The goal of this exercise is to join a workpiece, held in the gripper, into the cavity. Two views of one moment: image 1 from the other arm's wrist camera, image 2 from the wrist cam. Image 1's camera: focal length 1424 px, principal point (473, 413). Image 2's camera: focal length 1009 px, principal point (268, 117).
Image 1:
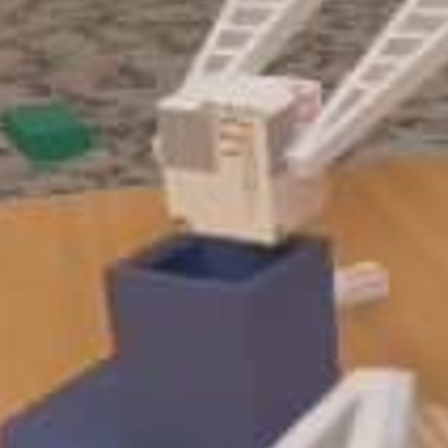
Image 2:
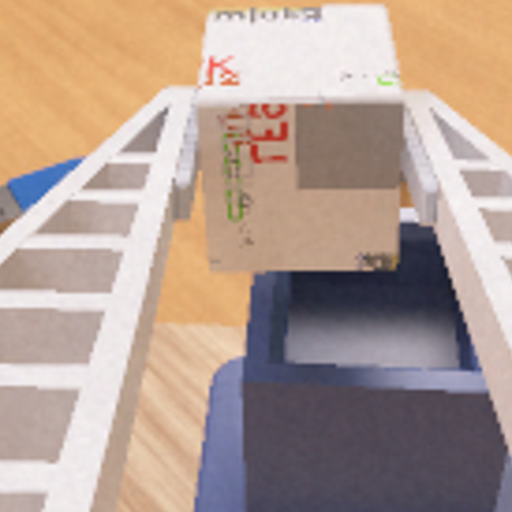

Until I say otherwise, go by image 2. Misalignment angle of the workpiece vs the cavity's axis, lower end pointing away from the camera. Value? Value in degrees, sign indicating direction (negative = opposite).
-3
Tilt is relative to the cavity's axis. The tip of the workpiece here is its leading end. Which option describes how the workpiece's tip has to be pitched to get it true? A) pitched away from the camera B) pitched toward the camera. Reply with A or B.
A
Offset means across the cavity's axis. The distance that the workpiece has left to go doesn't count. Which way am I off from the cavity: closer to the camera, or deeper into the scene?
Deeper into the scene.
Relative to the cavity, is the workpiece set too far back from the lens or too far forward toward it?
Too far back from the lens, 2.7 mm.
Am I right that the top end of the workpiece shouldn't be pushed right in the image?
No
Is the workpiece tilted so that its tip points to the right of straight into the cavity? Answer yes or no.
yes
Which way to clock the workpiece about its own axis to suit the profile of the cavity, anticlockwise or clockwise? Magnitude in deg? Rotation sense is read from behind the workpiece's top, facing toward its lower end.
clockwise, 3°
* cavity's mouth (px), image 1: (219, 253)
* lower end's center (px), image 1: (251, 216)
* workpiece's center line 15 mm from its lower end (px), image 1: (245, 152)
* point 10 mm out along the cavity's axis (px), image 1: (215, 212)
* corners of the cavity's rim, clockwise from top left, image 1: (136, 265), (202, 227), (299, 242), (237, 281)
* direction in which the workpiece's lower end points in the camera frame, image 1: [0.01, 0.87, 0.50]
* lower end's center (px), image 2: (301, 215)
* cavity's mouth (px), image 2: (376, 287)
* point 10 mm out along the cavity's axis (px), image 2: (380, 239)
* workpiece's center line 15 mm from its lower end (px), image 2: (299, 132)
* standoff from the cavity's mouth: 0.0113 m
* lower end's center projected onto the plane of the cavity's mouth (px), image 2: (300, 270)
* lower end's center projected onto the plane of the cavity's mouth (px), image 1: (255, 264)
